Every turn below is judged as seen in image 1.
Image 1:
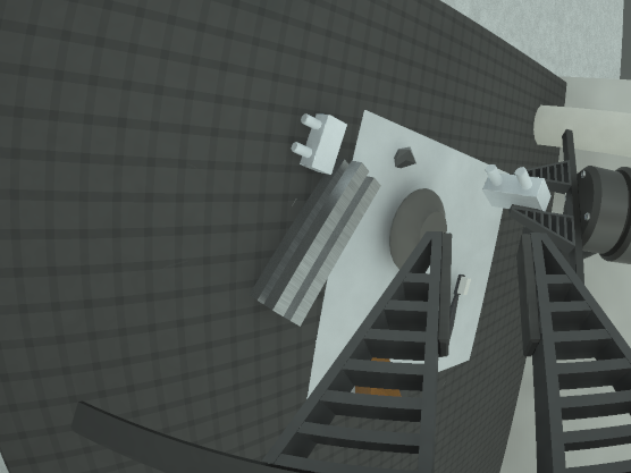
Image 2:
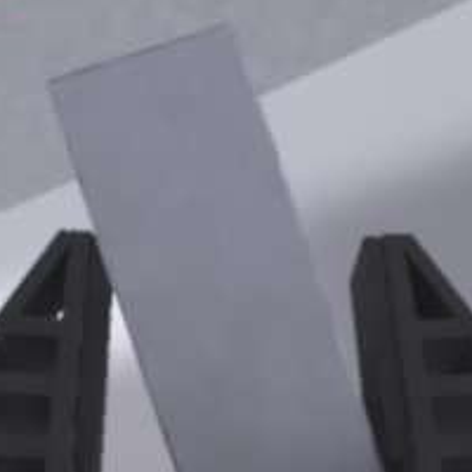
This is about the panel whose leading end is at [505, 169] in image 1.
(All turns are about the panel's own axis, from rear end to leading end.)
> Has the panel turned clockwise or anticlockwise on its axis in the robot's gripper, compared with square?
Clockwise
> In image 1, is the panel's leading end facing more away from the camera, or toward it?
Toward
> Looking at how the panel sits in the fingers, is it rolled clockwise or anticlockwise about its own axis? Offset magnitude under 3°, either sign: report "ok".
Clockwise
